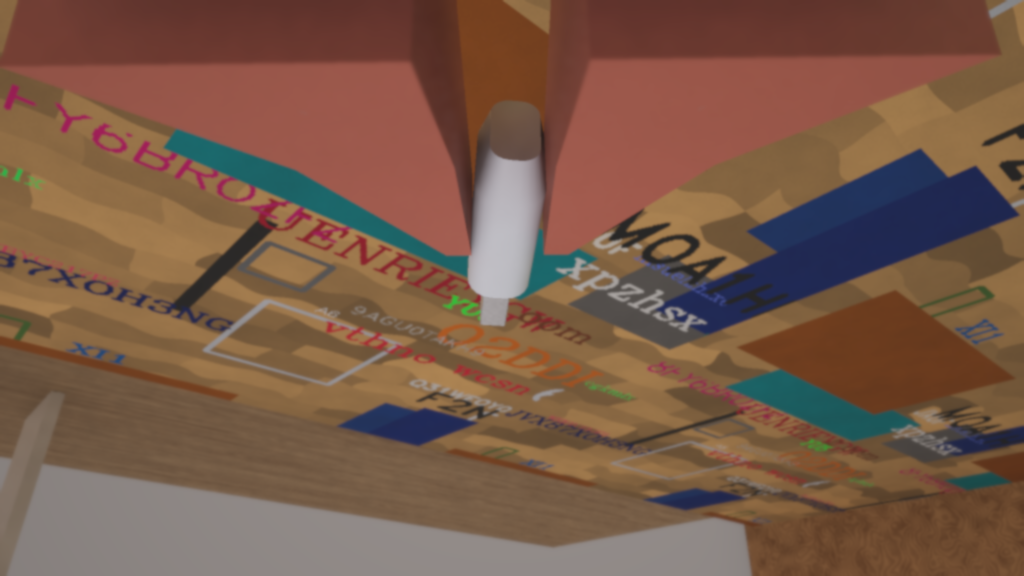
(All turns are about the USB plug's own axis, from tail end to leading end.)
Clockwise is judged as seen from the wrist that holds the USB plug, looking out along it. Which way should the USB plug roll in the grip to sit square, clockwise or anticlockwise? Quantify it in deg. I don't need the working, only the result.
1 degree anticlockwise

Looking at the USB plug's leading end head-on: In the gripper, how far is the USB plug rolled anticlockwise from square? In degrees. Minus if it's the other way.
1
